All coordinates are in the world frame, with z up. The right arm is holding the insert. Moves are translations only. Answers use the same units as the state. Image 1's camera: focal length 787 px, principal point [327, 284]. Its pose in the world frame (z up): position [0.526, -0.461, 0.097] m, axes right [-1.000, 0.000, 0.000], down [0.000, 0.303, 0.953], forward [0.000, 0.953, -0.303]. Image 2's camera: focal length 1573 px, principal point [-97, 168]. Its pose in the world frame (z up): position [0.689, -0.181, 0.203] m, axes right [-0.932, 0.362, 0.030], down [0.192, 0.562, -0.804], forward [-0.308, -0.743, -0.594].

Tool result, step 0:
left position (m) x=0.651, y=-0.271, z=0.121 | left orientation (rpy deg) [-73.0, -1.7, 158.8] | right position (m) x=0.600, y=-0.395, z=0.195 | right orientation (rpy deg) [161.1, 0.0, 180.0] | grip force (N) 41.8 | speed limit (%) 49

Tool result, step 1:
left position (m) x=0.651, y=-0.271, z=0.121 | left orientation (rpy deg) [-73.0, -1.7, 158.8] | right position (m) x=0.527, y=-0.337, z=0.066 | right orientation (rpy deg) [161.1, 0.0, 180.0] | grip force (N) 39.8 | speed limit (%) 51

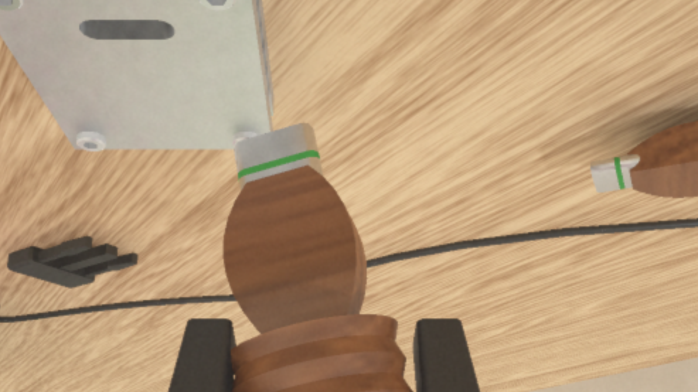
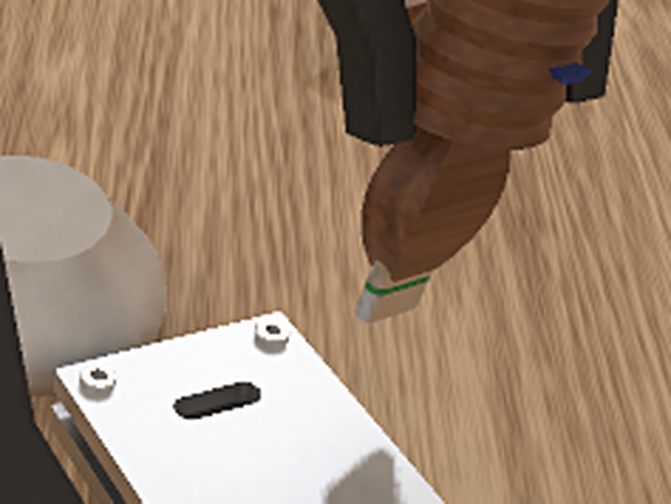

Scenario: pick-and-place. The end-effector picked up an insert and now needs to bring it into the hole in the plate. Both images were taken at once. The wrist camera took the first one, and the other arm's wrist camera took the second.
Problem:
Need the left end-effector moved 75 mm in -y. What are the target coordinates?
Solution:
x=0.651, y=-0.346, z=0.121

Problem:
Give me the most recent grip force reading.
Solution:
39.8 N
